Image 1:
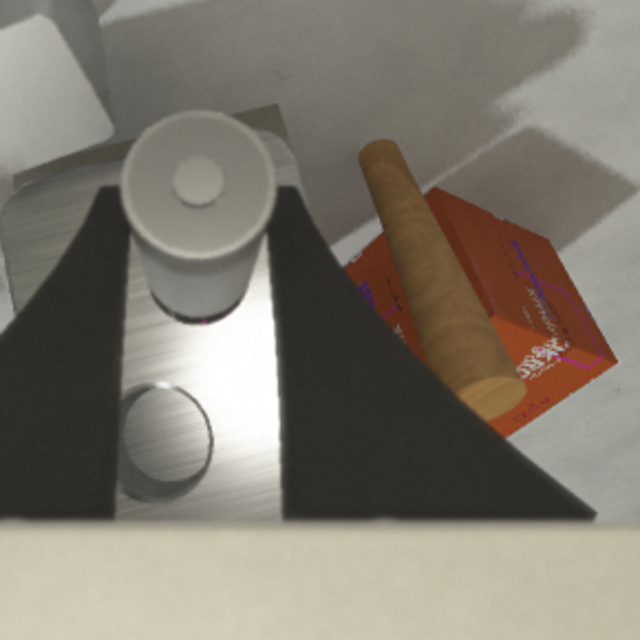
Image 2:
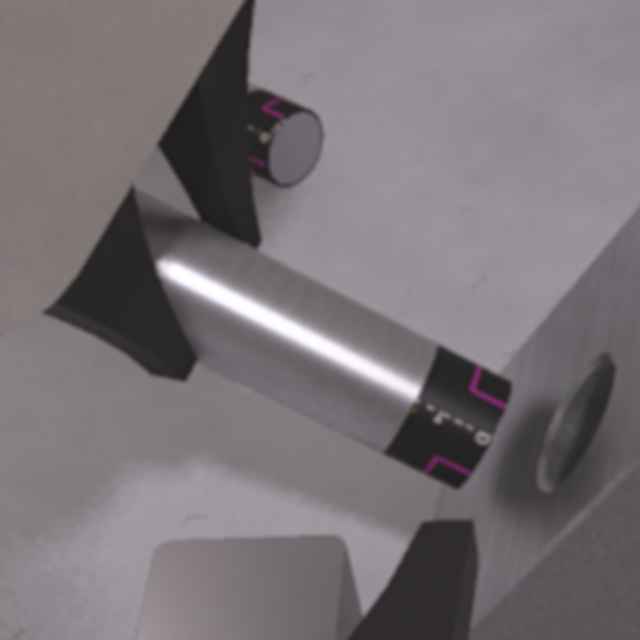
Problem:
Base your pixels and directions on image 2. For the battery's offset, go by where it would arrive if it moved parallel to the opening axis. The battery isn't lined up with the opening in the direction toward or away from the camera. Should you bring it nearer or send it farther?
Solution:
Nearer
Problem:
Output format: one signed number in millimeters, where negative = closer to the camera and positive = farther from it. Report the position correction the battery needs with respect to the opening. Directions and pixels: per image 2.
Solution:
-33
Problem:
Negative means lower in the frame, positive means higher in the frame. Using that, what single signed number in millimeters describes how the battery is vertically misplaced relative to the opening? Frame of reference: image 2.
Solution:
-8 mm
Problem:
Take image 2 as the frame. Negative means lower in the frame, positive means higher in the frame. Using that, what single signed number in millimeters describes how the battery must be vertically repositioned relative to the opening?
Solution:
+8 mm
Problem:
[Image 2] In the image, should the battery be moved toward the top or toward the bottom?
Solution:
Top
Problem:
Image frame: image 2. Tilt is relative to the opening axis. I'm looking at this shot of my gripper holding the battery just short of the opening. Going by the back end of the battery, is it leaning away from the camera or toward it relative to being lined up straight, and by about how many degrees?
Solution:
Away from the camera, 6°
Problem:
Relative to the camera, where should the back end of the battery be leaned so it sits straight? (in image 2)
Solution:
Toward the camera
